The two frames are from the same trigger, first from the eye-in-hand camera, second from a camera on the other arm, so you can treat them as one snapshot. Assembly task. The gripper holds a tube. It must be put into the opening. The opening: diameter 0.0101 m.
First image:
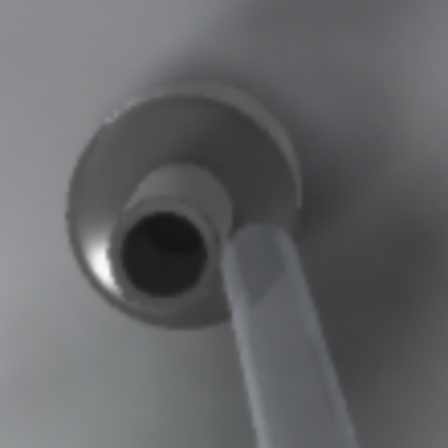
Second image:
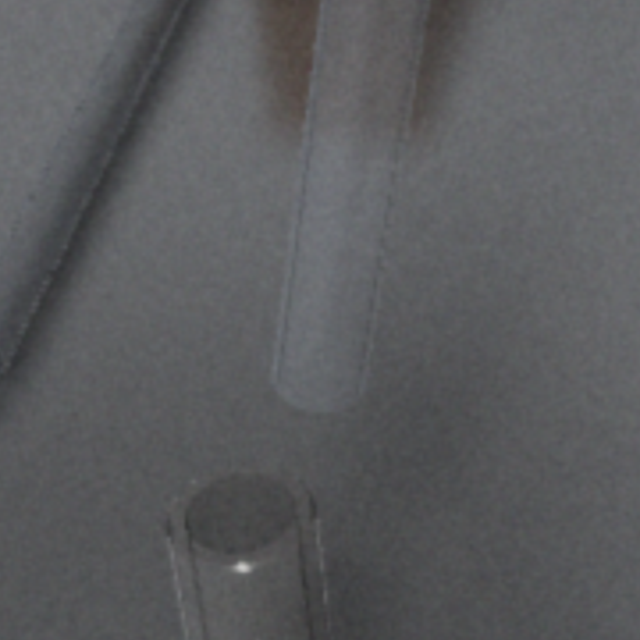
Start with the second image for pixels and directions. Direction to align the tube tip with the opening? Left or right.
Left
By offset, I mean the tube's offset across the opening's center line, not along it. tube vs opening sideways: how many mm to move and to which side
8.5 mm, left
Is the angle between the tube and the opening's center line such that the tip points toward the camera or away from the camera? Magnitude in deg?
Away, 3 deg
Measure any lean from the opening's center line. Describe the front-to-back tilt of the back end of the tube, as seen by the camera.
Leaning toward the camera
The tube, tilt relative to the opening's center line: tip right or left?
Left
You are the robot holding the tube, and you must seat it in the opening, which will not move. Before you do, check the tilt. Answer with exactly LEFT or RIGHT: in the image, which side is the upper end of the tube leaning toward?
RIGHT
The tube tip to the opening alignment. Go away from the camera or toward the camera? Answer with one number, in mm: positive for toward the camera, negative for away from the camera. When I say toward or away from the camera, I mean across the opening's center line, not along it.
7.6
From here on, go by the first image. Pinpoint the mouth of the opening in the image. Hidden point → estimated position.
(163, 254)
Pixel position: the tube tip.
(258, 259)
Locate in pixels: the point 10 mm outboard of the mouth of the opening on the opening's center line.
(157, 269)
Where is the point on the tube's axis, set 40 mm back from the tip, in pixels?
(295, 399)
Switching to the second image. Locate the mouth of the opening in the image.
(240, 513)
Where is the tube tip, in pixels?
(318, 380)
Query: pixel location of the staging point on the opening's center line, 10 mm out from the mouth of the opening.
(228, 431)
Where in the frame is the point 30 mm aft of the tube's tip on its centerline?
(358, 115)
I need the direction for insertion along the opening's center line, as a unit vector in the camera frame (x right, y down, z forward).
[0.03, 0.80, 0.59]
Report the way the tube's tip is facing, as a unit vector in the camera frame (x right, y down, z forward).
[-0.16, 0.78, 0.60]
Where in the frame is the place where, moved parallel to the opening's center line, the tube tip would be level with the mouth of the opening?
(325, 443)
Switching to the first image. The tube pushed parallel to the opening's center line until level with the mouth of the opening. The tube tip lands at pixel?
(260, 248)
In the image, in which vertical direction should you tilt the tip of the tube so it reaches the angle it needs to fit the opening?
Down
